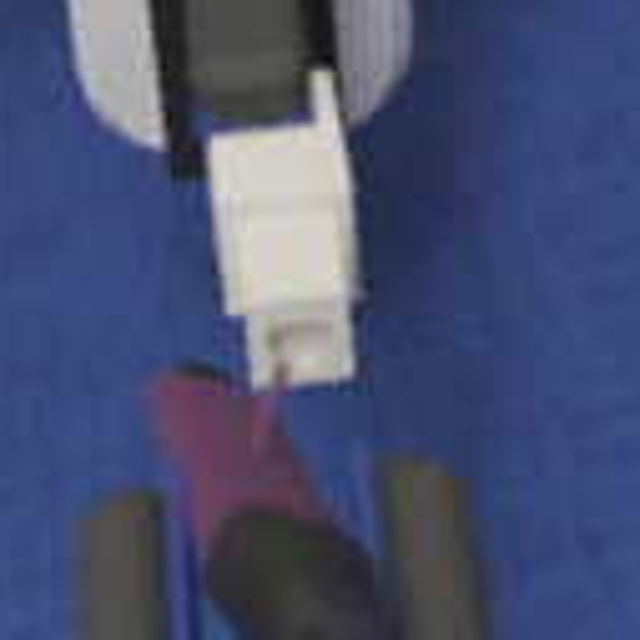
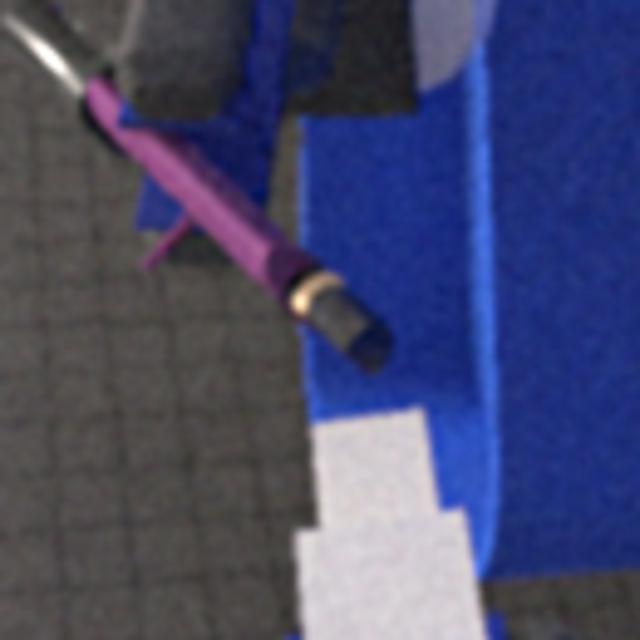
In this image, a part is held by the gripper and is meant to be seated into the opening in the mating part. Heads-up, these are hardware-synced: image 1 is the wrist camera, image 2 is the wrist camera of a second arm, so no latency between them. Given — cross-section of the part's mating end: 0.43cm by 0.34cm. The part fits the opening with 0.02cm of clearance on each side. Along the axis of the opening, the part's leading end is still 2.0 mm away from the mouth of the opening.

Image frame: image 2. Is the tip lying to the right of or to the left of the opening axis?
right
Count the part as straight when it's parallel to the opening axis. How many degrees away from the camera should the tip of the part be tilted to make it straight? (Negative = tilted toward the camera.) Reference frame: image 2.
9°
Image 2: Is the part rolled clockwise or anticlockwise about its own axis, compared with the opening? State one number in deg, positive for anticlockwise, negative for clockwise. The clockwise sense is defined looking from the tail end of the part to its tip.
-28
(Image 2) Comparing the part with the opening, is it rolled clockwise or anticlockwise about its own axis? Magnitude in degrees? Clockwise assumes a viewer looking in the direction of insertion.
28° clockwise
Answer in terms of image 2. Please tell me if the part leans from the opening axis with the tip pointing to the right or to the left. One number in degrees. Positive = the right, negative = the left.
28
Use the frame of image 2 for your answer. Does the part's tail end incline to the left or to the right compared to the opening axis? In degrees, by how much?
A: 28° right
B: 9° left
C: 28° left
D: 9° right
C
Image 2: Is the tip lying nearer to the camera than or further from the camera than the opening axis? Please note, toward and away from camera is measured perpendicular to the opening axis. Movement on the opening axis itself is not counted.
nearer
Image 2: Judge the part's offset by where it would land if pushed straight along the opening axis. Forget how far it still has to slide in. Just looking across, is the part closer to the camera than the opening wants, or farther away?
closer
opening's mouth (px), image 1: [299, 340]
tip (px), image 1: [199, 380]
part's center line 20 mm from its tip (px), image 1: [239, 468]
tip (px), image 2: [368, 351]
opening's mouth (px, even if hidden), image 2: [371, 456]
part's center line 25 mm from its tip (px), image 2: [195, 182]
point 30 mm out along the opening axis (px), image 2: [334, 150]
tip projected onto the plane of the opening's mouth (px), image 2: [371, 375]
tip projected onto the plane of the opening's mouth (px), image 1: [198, 359]
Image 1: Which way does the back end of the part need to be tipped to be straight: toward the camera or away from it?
The back end needs to be tipped away from the camera.
